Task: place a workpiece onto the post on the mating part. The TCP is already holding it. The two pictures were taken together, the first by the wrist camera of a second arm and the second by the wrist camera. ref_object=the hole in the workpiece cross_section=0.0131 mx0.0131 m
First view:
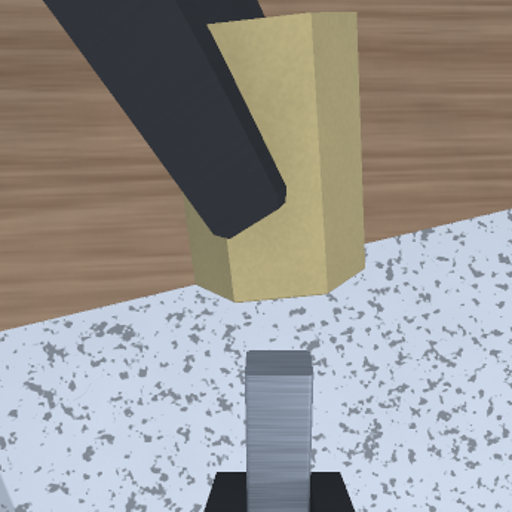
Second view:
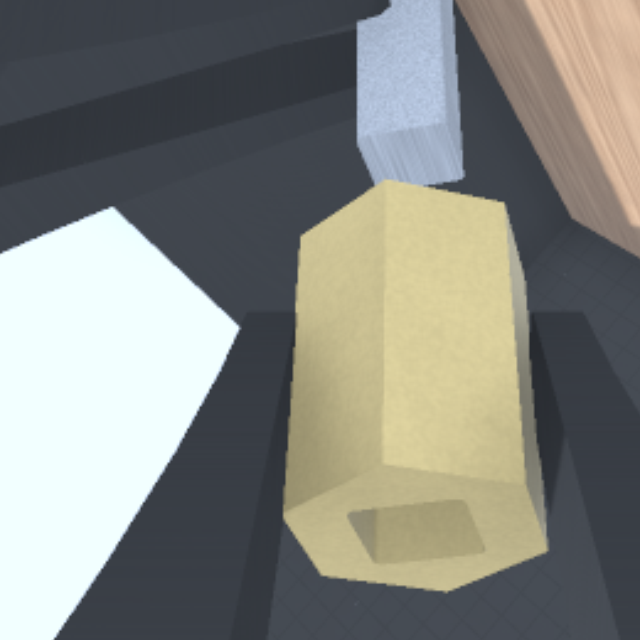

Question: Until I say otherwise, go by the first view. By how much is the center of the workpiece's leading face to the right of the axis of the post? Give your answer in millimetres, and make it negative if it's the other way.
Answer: 0

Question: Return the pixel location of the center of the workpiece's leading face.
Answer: (279, 277)

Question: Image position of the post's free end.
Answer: (278, 362)

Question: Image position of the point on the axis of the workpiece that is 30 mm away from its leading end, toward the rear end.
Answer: (263, 93)

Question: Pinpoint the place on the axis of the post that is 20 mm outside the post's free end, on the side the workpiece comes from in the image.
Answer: (279, 257)

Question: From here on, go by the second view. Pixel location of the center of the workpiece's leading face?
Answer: (414, 255)

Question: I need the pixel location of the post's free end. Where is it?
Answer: (411, 159)

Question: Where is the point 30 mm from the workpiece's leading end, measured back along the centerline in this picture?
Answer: (416, 455)

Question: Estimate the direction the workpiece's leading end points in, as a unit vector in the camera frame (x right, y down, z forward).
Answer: [0.00, -0.76, 0.65]

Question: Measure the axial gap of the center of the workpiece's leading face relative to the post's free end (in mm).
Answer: 16 mm

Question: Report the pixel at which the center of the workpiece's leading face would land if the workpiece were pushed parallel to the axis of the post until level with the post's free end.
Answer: (411, 159)

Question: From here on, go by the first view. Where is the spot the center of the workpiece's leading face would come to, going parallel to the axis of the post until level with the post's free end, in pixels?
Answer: (279, 362)

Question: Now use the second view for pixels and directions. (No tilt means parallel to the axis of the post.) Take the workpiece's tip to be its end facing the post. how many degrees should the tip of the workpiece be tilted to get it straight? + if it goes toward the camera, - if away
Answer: +5°

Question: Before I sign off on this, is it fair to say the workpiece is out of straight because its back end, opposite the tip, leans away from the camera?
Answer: No
